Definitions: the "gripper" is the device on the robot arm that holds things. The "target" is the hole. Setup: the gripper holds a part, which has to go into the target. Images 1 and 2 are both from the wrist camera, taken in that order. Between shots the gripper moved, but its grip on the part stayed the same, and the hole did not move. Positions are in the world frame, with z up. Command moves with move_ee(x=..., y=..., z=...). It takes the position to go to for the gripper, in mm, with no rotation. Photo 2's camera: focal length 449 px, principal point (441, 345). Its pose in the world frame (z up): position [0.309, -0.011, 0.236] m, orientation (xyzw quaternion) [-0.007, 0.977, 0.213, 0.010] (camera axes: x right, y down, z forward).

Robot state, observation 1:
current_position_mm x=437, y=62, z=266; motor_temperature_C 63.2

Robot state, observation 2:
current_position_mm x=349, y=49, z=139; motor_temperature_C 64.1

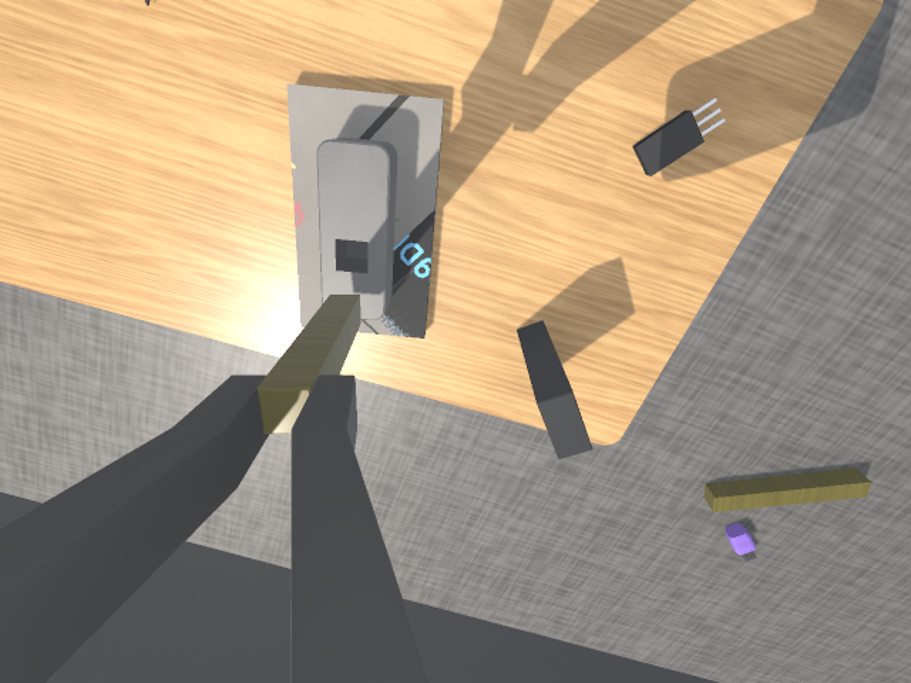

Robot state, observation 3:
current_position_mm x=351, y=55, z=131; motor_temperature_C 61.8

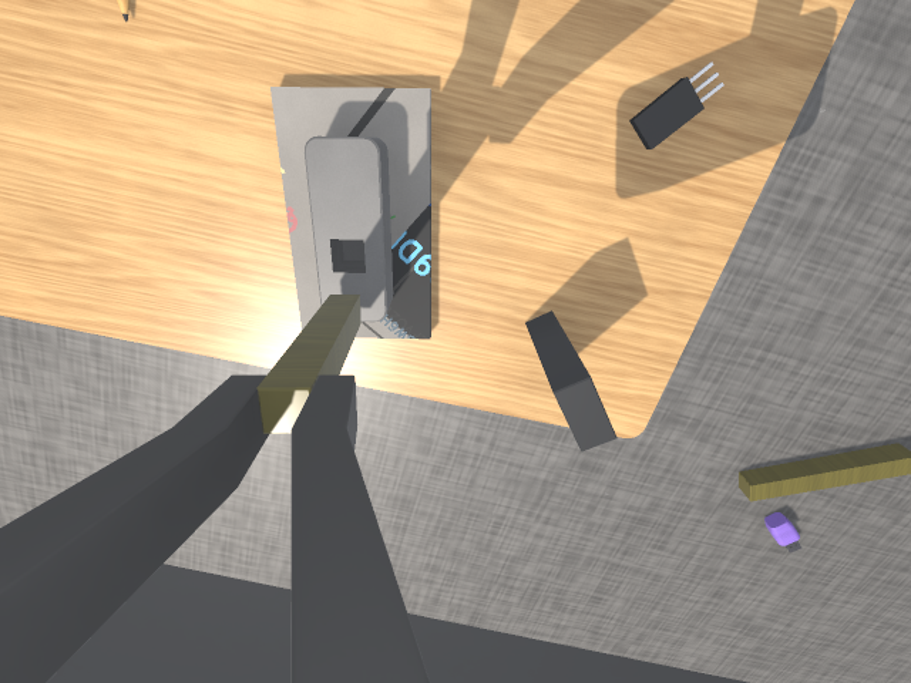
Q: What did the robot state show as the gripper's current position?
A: x=351, y=55, z=131
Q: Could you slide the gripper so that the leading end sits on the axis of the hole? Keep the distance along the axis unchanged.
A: move_ee(x=350, y=33, z=131)
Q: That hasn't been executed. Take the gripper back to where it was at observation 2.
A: move_ee(x=349, y=49, z=139)
